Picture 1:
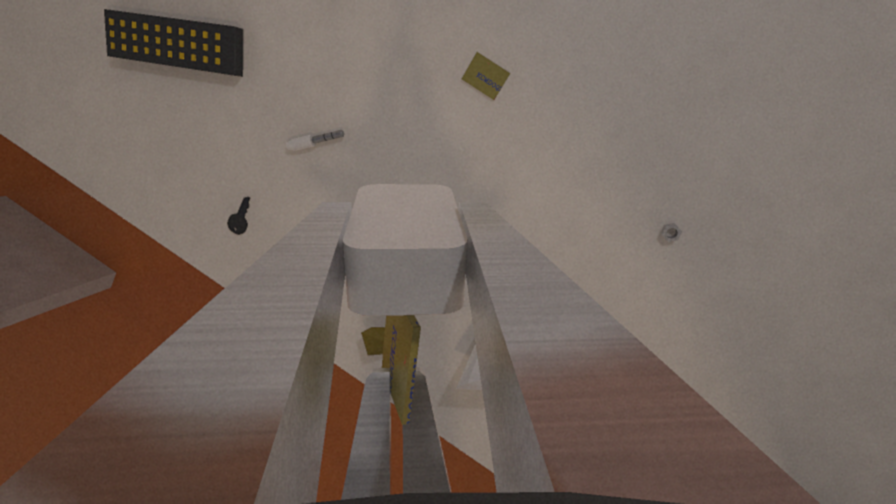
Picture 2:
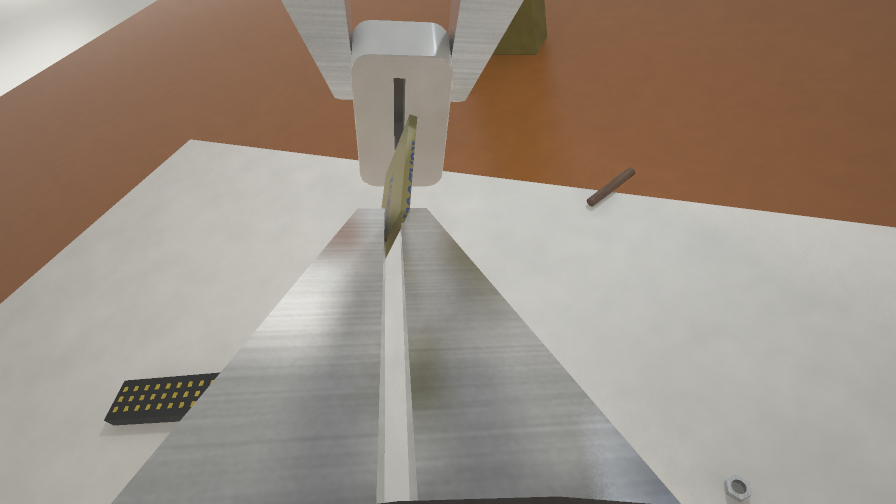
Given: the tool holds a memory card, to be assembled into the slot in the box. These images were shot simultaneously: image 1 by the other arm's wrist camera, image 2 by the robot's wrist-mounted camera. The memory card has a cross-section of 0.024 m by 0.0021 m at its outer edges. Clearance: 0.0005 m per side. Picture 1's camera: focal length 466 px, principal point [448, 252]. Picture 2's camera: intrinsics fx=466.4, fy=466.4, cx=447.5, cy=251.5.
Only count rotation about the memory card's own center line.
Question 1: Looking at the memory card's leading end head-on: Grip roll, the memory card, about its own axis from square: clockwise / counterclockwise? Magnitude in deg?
Counterclockwise, 16.1 degrees
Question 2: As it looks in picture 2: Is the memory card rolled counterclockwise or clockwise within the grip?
Clockwise
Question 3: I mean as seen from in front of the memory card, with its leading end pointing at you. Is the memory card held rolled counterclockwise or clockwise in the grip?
Counterclockwise
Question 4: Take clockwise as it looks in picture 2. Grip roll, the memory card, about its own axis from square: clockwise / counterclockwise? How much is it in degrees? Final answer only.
Clockwise, 16.1 degrees
